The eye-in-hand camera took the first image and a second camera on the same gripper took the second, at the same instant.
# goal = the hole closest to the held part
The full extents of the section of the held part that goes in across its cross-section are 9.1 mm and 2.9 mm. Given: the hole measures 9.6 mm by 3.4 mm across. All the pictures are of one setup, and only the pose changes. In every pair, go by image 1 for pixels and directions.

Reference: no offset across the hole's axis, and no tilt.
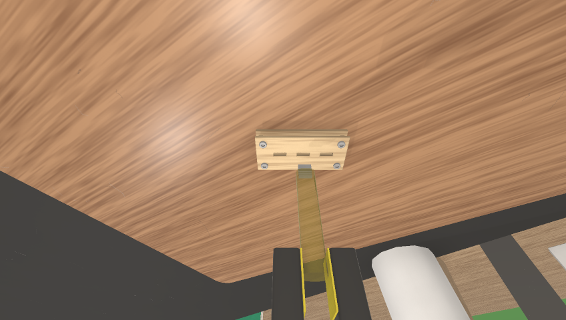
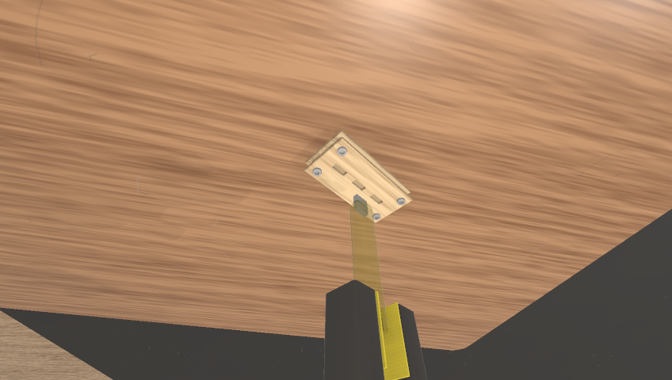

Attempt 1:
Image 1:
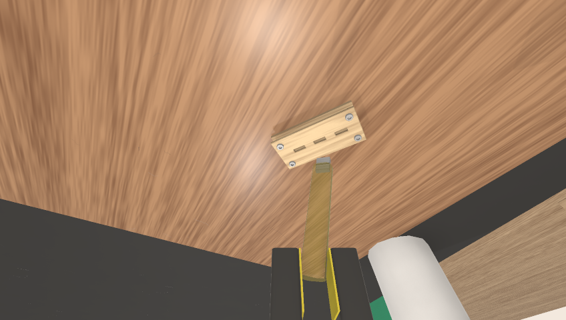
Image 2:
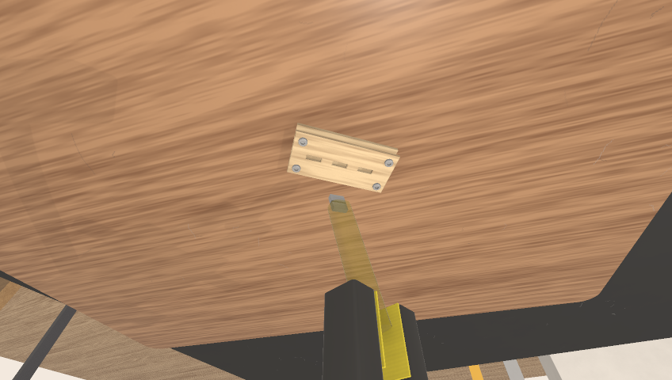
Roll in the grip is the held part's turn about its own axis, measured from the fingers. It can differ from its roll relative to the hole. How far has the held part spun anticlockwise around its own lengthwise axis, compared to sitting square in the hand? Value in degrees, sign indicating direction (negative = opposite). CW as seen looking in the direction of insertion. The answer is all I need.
21.3
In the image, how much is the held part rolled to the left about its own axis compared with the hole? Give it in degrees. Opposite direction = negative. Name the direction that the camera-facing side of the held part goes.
-8.1
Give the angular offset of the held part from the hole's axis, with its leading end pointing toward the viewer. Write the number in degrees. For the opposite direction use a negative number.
4.2

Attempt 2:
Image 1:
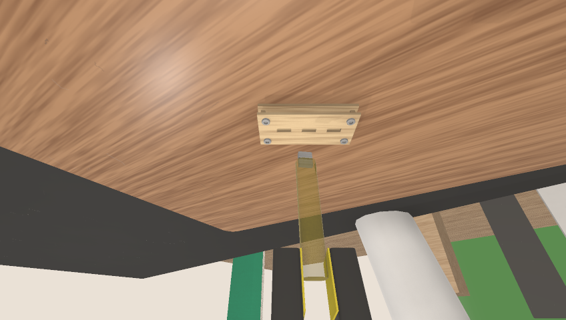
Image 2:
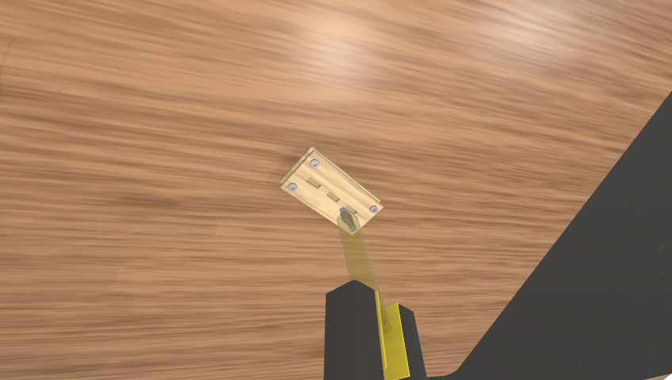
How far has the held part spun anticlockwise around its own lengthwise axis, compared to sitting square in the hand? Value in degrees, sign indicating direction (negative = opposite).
-7.7
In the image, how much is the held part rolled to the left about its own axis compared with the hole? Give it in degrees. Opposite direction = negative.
-7.7
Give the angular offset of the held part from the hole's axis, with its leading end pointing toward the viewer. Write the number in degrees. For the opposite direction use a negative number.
-3.3
